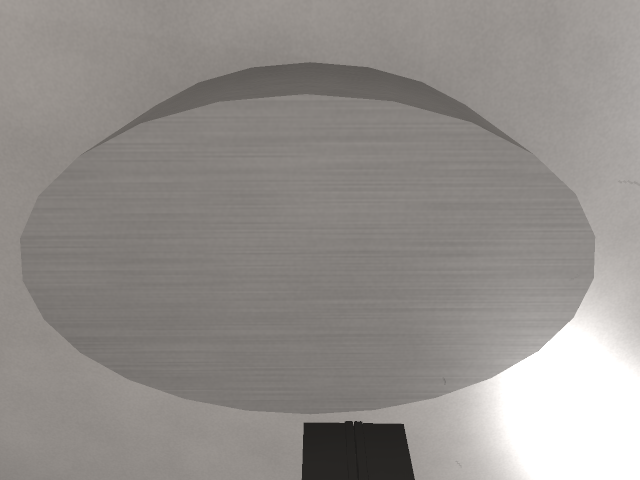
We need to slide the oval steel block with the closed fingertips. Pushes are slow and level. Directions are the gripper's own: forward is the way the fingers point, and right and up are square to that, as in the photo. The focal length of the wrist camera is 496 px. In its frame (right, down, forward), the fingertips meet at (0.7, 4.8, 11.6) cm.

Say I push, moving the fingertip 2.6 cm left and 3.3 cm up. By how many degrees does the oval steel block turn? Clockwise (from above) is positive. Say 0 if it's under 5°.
20

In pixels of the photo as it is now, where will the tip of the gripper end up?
(231, 326)

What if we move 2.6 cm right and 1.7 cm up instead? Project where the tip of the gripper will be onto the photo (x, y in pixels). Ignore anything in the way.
(471, 391)
